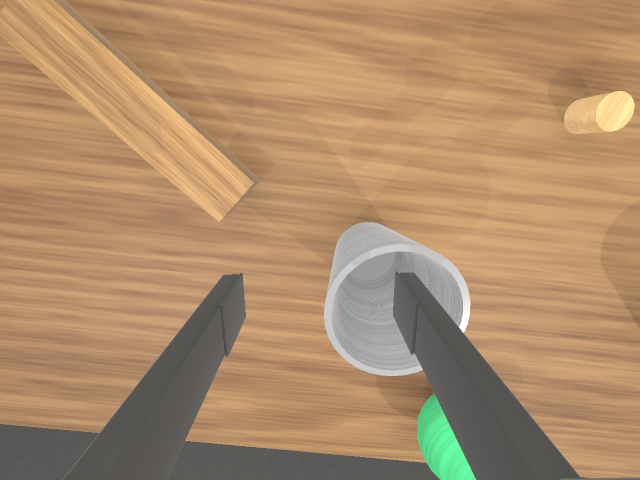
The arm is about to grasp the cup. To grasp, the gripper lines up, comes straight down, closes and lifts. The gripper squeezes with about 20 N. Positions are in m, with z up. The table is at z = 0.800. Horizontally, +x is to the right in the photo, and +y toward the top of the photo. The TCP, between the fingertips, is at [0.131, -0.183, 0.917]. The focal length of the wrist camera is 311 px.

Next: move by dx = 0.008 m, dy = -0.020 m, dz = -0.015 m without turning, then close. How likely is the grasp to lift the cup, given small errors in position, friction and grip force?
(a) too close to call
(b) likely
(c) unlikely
c
